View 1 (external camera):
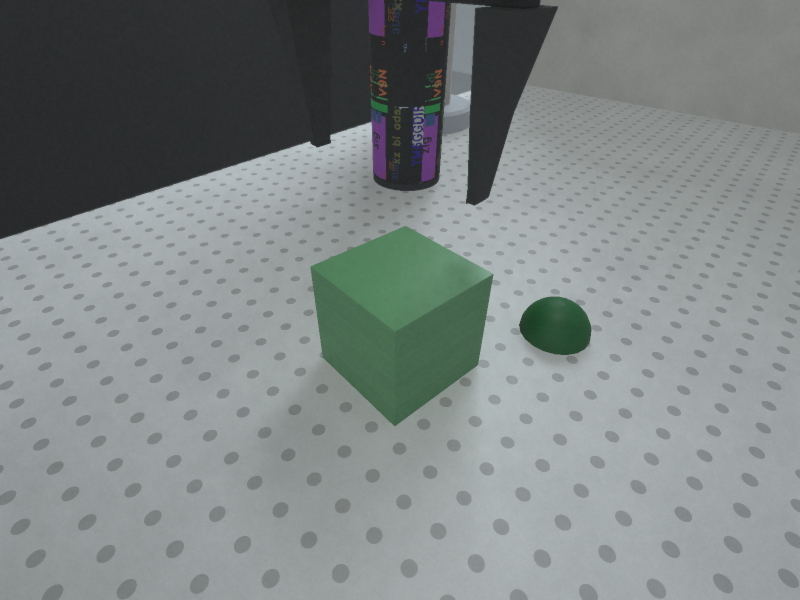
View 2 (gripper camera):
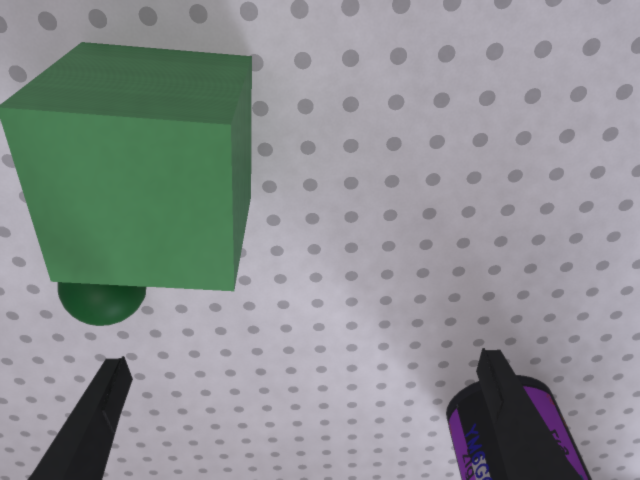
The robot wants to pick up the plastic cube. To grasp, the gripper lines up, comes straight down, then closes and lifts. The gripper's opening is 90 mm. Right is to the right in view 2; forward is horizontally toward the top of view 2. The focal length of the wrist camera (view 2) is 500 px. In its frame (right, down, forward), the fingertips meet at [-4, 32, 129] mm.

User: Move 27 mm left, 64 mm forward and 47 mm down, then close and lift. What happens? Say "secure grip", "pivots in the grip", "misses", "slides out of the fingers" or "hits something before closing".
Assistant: slides out of the fingers

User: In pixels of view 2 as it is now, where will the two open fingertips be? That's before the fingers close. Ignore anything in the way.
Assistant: [18, 59] and [371, 52]

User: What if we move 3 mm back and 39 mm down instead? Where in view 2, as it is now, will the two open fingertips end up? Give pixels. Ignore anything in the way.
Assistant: [164, 277] and [443, 271]
